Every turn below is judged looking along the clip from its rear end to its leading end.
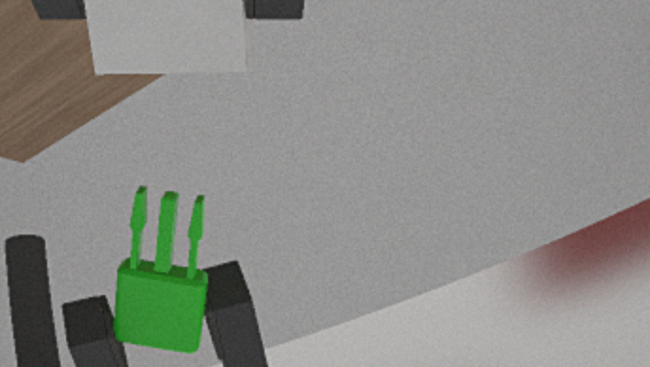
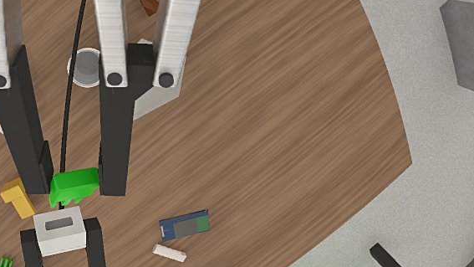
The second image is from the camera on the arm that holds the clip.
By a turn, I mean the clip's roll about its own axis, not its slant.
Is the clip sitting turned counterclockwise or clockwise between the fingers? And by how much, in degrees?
counterclockwise, 17°
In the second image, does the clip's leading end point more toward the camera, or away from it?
away
